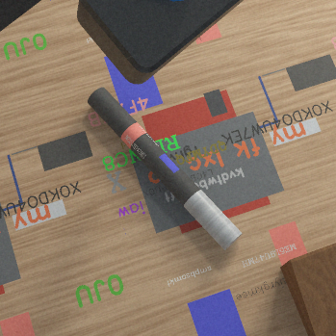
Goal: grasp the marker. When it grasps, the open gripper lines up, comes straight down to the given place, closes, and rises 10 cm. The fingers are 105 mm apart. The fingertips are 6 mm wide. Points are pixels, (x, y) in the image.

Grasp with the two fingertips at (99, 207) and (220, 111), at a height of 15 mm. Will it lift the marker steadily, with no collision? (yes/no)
no
